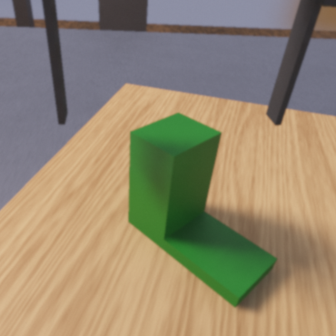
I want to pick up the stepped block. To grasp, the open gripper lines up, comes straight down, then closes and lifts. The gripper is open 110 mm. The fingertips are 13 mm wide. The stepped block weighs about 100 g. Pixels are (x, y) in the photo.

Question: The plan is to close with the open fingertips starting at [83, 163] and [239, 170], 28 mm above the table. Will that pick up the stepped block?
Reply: No
